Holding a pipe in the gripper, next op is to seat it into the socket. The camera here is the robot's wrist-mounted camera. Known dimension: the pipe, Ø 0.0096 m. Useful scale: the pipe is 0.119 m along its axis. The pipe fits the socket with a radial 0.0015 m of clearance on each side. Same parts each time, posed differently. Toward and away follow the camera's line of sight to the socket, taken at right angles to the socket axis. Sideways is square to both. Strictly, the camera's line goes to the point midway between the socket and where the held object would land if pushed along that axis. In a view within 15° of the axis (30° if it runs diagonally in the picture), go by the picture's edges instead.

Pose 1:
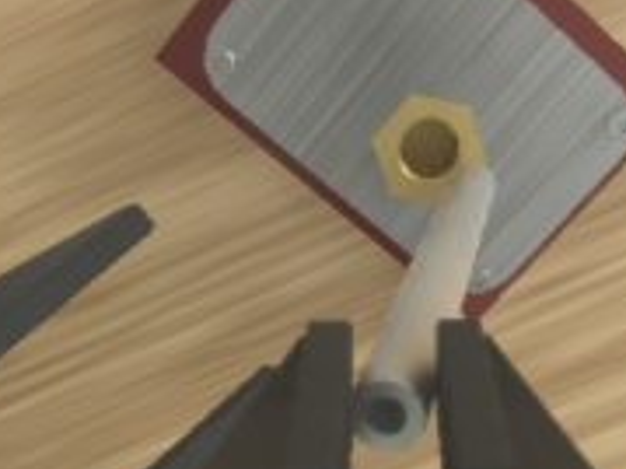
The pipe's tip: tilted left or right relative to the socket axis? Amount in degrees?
Right, 8.9°

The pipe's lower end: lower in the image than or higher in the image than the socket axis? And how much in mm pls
Lower, 7 mm

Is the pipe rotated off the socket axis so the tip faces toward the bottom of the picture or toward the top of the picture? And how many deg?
Up, 0.5°
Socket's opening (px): [429, 151]
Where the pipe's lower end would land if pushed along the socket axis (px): [472, 183]

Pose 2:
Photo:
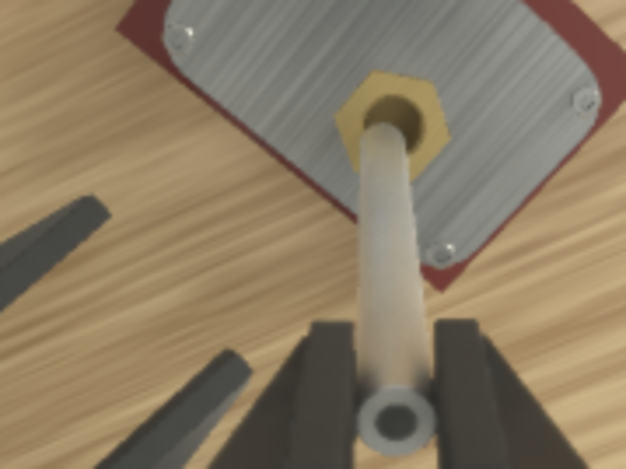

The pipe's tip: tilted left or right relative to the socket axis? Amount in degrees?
Left, 1.0°

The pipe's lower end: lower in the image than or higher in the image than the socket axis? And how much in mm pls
Lower, 4 mm

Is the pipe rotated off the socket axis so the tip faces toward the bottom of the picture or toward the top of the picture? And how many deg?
Up, 0.3°
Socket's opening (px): [392, 128]
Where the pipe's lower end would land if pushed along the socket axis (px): [382, 144]

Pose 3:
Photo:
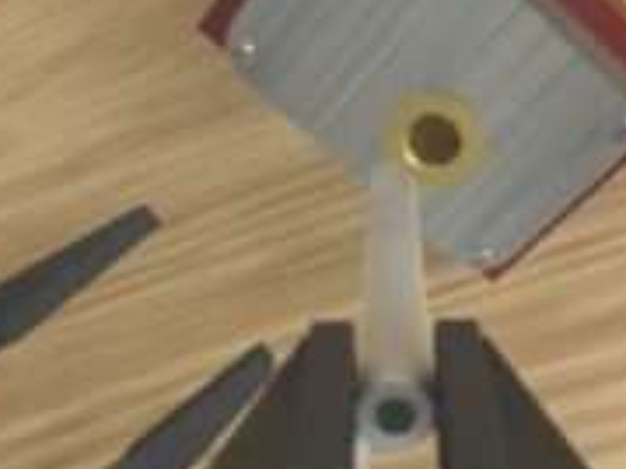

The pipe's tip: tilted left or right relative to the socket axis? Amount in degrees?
Left, 6.3°

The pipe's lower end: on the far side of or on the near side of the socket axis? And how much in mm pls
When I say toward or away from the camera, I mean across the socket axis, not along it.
Far side, 6 mm

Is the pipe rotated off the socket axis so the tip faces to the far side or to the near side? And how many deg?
Far side, 15.8°
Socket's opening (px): [433, 142]
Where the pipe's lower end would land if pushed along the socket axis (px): [405, 155]

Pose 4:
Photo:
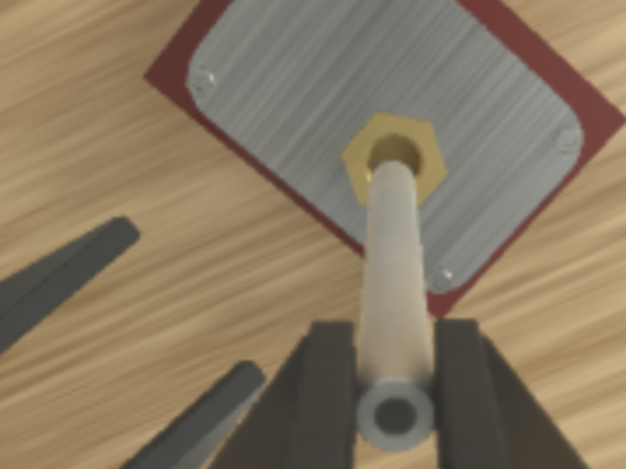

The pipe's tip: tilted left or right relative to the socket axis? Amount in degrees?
0.0°

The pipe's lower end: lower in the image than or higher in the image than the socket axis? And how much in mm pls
0 mm

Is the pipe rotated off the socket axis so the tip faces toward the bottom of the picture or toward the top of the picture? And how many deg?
0.0°
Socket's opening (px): [394, 164]
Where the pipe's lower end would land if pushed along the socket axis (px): [392, 163]

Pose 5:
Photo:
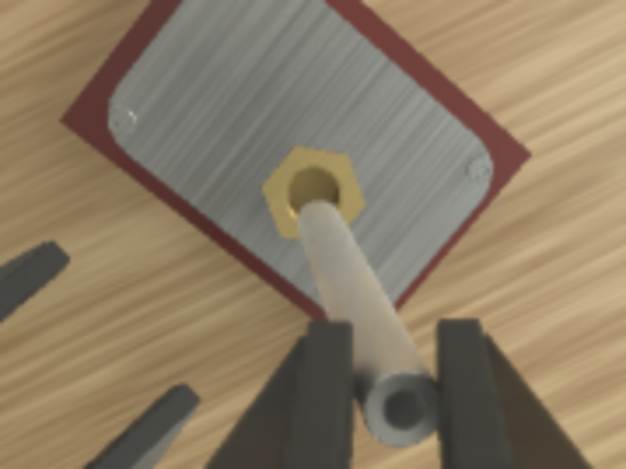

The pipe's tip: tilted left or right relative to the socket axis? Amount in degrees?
Left, 1.9°

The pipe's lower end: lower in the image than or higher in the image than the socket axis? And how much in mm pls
Lower, 2 mm

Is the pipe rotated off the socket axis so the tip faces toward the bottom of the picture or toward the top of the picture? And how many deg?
Up, 0.7°
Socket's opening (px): [313, 196]
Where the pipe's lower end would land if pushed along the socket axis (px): [313, 203]

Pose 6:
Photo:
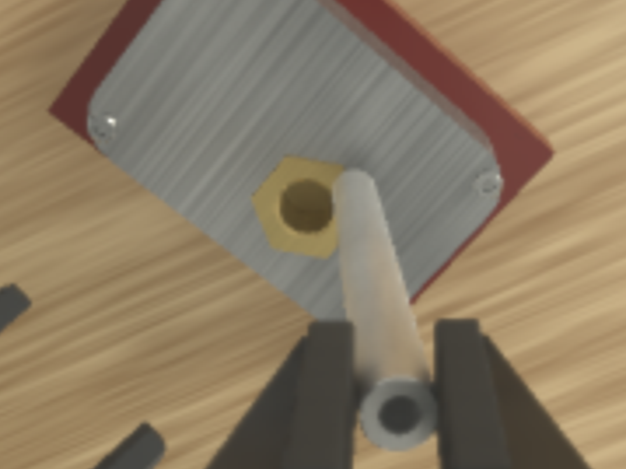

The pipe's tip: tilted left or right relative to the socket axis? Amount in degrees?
Left, 3.3°

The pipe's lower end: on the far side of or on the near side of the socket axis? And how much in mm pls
Near side, 8 mm

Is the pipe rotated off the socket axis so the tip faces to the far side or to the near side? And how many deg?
Far side, 6.0°
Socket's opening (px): [306, 208]
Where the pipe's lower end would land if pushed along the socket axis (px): [354, 181]
